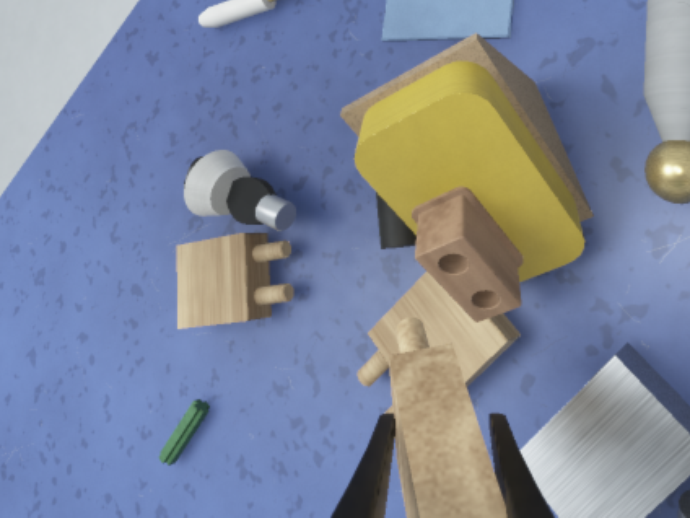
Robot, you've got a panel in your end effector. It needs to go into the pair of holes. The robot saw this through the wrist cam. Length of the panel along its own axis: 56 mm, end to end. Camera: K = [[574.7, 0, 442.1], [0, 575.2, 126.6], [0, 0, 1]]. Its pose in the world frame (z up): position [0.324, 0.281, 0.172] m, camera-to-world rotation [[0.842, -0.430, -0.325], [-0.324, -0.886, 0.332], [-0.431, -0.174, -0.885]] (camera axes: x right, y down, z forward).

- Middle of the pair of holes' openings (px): (469, 282)
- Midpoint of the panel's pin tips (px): (410, 351)
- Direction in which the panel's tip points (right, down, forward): [-0.23, -0.42, 0.88]
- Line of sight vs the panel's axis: 47.6 deg

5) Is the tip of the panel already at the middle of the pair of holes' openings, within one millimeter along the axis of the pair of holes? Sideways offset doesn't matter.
No
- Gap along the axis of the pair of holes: 18.7 mm
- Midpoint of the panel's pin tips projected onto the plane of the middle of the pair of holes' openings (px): (415, 293)

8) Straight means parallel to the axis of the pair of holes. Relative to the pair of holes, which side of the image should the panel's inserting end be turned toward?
Right

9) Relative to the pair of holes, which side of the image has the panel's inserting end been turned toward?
Left

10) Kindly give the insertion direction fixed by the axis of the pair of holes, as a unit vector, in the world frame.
[0.00, 0.77, -0.64]

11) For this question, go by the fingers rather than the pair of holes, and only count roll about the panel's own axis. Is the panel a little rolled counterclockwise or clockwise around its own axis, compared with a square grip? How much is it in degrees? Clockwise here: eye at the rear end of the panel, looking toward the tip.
Counterclockwise, 0.9 deg

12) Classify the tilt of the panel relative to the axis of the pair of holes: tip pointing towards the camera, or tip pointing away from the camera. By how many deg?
Away, 9.4 deg

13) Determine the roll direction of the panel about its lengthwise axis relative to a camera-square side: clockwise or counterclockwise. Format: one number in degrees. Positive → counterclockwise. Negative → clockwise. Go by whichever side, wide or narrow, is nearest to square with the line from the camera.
-7.4

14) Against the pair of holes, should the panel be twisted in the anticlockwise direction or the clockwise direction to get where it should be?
anticlockwise

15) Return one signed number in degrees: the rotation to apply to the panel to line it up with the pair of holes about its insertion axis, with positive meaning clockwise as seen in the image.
-32.6

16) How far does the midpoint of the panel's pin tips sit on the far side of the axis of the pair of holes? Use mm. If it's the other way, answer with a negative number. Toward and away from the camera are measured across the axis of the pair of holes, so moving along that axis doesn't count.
5.5
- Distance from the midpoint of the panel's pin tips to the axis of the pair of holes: 16.4 mm
